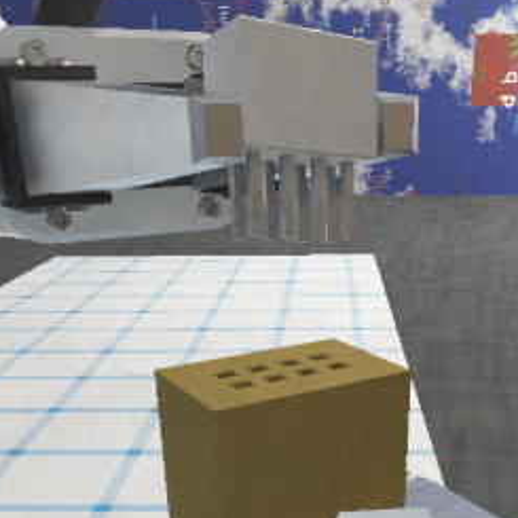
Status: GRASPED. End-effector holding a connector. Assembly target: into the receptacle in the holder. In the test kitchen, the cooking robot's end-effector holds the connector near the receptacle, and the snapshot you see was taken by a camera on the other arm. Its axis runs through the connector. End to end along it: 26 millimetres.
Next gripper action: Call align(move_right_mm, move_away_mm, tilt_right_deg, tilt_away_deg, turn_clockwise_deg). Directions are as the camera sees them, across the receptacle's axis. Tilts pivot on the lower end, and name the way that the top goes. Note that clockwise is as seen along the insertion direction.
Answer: align(-2.1, -11.3, 0, -13, 0)
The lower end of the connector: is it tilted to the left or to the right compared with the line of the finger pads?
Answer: left
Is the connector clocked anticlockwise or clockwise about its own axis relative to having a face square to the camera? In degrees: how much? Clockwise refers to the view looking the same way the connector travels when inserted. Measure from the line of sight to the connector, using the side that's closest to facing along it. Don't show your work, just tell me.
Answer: anticlockwise, 30 deg
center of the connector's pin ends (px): (293, 239)
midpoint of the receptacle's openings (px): (282, 369)
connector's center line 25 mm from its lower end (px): (290, 50)
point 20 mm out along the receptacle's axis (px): (278, 220)
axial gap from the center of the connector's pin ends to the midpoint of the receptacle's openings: 16 mm
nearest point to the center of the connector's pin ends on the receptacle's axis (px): (278, 253)
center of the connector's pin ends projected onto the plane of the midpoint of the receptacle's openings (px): (295, 347)
